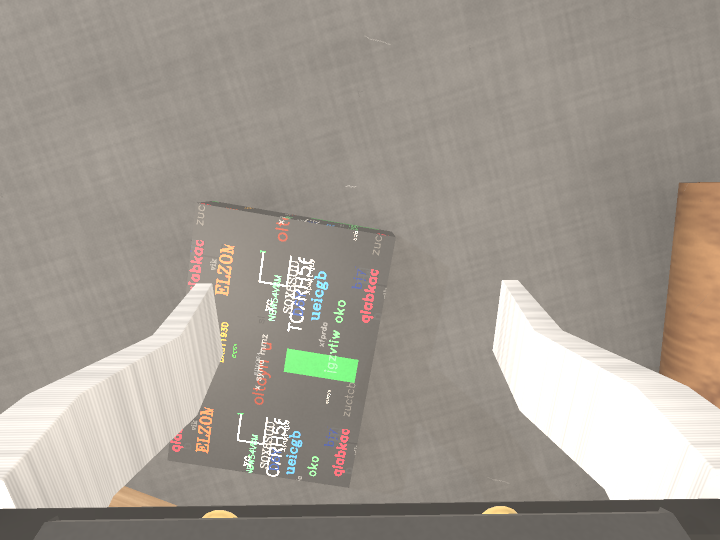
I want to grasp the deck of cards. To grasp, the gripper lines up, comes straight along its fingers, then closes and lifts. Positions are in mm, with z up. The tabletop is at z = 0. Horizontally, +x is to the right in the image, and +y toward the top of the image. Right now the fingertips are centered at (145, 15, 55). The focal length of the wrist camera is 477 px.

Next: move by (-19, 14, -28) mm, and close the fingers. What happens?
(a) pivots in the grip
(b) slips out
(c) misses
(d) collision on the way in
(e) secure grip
c
